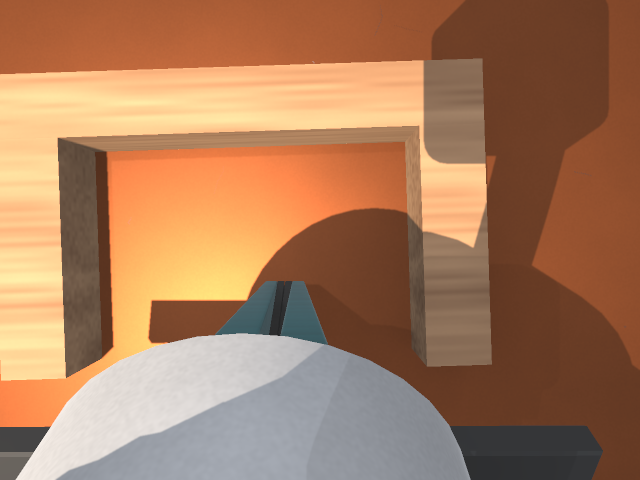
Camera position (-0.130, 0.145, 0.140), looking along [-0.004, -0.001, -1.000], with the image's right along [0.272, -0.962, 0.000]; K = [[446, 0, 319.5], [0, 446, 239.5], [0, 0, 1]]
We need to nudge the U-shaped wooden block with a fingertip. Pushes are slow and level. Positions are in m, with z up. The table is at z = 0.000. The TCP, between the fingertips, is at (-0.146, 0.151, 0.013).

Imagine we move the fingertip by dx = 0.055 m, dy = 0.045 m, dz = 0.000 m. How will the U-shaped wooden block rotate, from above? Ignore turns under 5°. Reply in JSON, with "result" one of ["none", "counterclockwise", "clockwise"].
{"result": "none"}
